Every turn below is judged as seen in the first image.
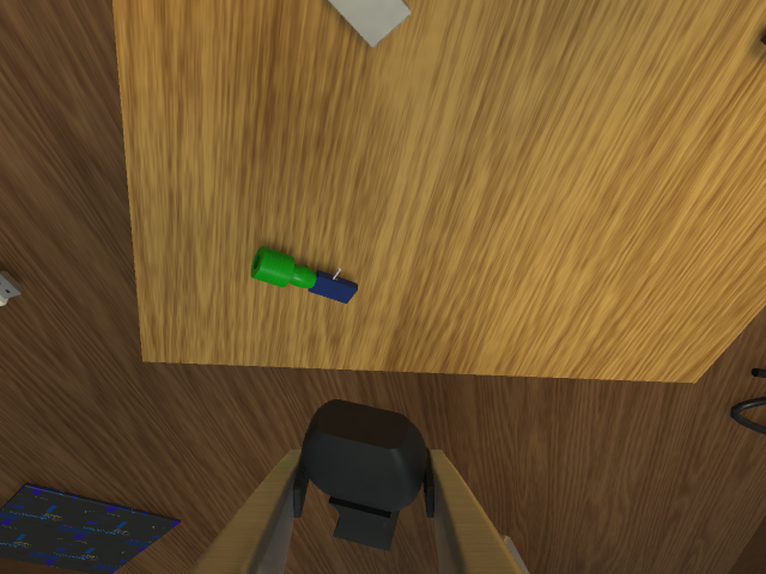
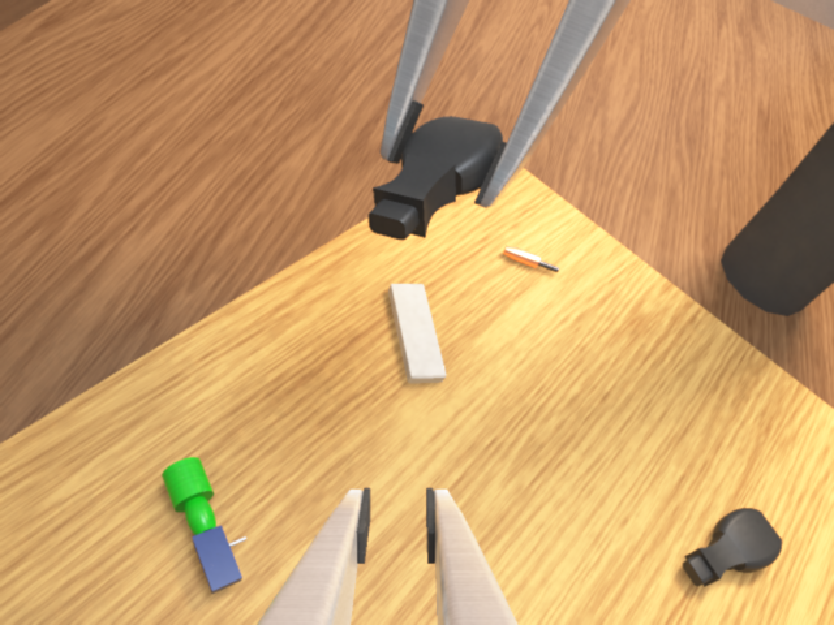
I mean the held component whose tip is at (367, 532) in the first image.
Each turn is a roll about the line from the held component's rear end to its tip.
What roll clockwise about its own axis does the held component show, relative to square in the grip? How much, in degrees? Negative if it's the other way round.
15
